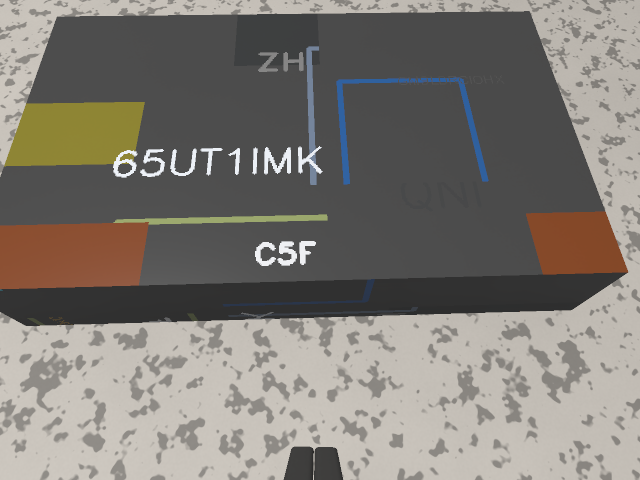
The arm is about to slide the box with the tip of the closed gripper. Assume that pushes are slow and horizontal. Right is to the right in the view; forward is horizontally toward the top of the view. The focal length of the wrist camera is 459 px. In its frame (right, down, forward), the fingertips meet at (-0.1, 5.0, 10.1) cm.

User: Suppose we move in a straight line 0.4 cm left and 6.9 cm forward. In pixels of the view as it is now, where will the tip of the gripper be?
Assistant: (301, 200)

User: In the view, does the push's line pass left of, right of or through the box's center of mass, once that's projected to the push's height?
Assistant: Through it

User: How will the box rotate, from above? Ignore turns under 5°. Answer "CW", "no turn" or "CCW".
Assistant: no turn
